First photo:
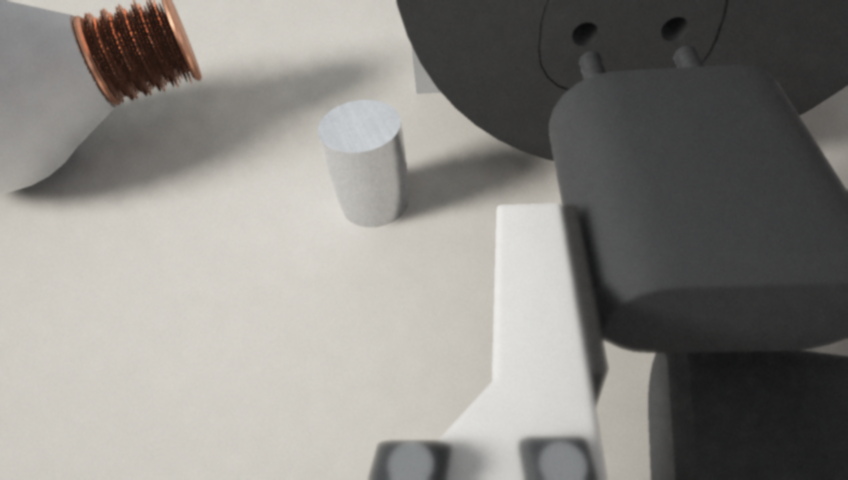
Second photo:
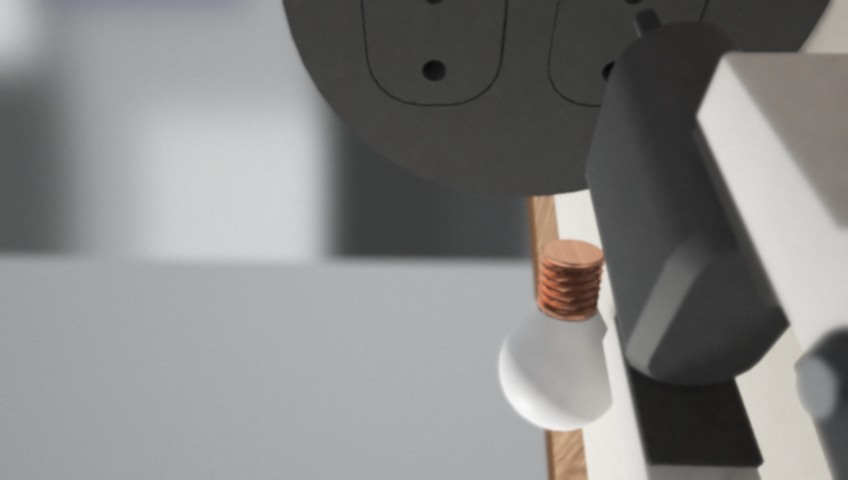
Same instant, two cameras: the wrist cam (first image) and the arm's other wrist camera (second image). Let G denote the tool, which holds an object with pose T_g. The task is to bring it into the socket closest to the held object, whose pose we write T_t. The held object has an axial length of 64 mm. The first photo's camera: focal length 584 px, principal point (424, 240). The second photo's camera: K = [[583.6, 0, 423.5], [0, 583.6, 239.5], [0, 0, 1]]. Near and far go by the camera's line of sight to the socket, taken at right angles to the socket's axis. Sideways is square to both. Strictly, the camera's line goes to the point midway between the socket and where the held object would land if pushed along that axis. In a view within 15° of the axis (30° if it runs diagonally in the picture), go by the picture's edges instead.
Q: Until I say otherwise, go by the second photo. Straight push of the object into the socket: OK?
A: Yes. It's lined up and straight, so push it straight in.
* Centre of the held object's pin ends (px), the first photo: (636, 56)
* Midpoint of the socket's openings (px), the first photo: (629, 31)
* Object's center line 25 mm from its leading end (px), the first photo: (666, 133)
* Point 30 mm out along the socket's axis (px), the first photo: (662, 117)
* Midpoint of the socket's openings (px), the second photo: (624, 33)
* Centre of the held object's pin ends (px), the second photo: (632, 61)
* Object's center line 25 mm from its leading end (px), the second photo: (660, 138)
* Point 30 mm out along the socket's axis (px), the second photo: (656, 119)
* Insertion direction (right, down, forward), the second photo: [0.03, -0.76, 0.65]
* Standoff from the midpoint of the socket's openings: 9.9 mm
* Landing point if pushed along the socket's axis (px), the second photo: (623, 36)
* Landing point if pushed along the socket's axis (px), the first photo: (627, 31)
